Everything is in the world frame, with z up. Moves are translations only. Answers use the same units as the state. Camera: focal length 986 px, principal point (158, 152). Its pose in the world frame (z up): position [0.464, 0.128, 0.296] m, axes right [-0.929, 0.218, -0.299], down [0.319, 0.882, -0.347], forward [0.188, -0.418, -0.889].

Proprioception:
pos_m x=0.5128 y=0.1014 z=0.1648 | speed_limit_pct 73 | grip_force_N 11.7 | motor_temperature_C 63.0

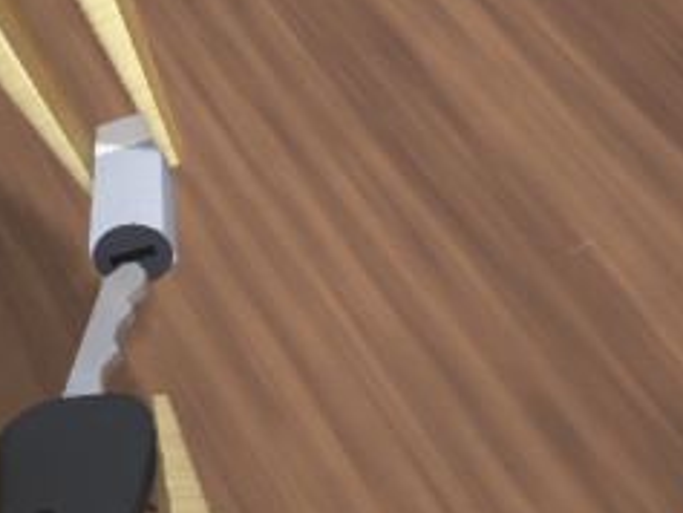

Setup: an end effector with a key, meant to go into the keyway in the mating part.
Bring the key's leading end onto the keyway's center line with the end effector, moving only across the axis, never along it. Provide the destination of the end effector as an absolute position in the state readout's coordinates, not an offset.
x=0.5134 y=0.1024 z=0.1633
